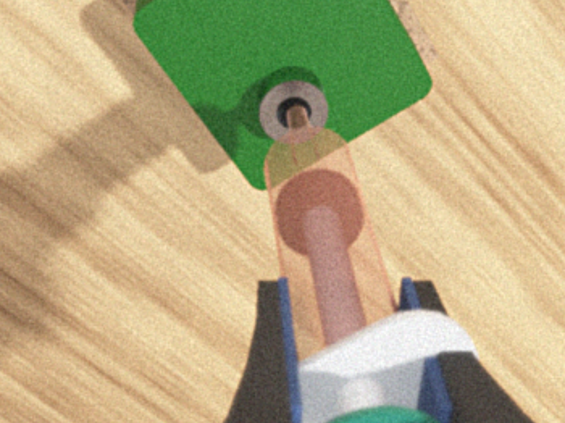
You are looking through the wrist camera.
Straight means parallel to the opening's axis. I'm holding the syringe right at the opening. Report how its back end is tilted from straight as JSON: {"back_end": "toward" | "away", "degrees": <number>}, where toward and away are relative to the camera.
{"back_end": "away", "degrees": 2}
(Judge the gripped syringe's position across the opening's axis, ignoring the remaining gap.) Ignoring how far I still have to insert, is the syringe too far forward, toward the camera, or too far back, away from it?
It's too far forward.
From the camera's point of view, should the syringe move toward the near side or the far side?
Toward the far side.
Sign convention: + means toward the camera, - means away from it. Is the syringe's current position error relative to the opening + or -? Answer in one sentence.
The error is +.
